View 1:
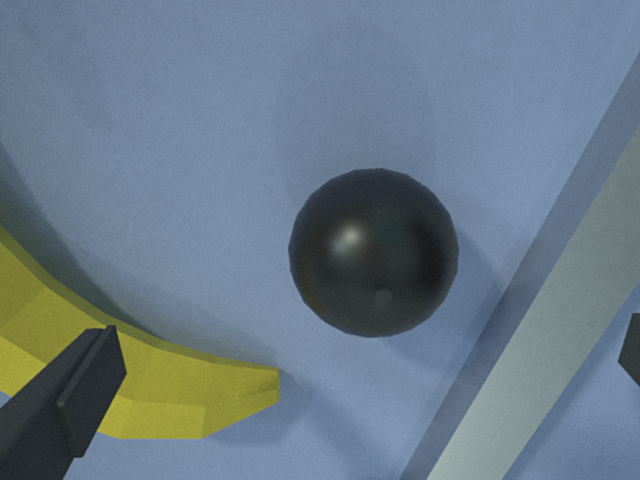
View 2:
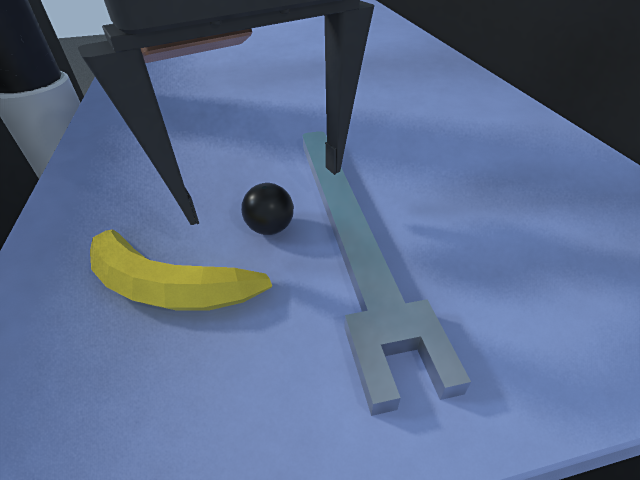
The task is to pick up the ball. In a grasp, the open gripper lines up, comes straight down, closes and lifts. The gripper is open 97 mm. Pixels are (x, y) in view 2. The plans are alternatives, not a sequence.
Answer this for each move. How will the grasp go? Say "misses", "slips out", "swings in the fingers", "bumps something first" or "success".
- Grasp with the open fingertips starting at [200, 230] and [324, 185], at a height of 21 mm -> success
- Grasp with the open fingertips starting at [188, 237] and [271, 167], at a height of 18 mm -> misses
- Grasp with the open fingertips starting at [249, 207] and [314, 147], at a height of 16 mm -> bumps something first
